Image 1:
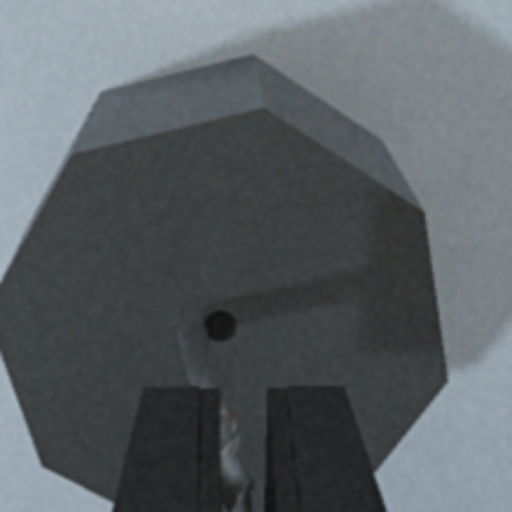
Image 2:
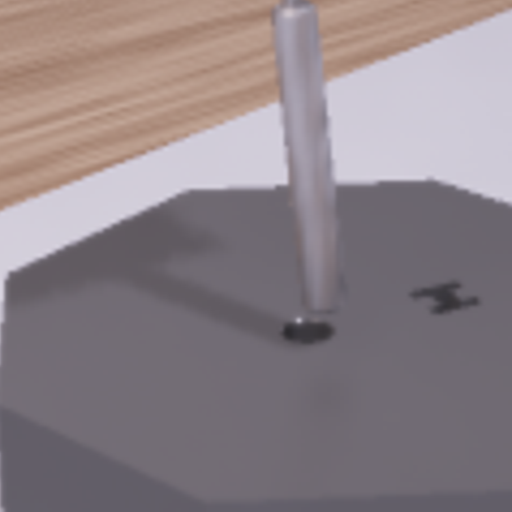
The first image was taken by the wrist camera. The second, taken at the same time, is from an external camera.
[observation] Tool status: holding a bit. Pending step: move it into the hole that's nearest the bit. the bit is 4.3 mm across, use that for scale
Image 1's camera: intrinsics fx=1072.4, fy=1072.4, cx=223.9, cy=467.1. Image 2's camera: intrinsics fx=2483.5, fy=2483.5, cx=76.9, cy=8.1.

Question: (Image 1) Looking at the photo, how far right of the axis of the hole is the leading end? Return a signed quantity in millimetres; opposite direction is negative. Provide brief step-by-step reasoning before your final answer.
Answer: Leading end at (192, 333), hole at (220, 326)
Gap along the axis ≈ 4.5 mm
Pushed straight in, it lands at (192, 321)
Its miss has a component of 27.6 px left
Scale that way ≈ 6.63 px/mm
Offset = 27.6 / 6.63 = 4.2 mm
Answer: -4.2
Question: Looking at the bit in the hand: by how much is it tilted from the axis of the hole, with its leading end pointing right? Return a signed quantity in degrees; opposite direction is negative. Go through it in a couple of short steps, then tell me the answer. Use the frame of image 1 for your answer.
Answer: Leading end at (192, 333)
30 mm back along its center line: (219, 426)
If it were straight, that would be at (188, 428)
The difference has a component of 31.2 px right
At about 8.14 px/mm, that's 31.2 / 8.14 = 3.8 mm
Its tail end leans asin(3.8 / 30) = 7° that way, so its leading end points left
Answer: -7
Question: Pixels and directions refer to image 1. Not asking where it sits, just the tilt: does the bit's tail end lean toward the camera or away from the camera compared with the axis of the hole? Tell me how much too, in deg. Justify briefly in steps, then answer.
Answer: If it were straight, the bit would be seen about 23° from end-on
It's seen about 23° from end-on
Its tail end leans 23 - 23 = 0°
Answer: 0°
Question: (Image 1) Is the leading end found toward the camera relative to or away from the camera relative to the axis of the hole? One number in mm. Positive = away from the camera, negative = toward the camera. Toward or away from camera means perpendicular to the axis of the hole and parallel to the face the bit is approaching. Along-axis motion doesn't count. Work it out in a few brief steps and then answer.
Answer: Image 1: leading end at (192, 333), hole at (220, 326)
Image 2: leading end at (325, 307), hole at (308, 330)
Let g be the gap along the axis, d the offset away from image 1's camera, and s the offset to the right in image 1
s ≈ -4.2 mm
In image 1 it looks 0.9 mm out along the axis: 0.38 g + 0.92 d + 0.03 s = 0.9
In image 2 it looks 2.2 mm out along the axis: 0.89 g + 0.26 d + 0.38 s = 2.2
Solving: g = 4.5 mm, d = -0.7 mm
Answer: -0.7
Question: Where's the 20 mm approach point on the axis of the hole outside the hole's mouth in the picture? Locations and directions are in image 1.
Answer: (221, 383)
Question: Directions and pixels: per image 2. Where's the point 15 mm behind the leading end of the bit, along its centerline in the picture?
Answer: (309, 158)
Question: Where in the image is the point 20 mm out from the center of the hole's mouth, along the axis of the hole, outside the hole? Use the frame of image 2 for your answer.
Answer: (303, 142)
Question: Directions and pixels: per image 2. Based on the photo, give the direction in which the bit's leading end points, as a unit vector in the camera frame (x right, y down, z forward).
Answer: [0.12, 0.97, 0.23]
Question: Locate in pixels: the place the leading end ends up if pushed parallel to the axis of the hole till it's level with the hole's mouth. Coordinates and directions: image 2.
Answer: (326, 349)
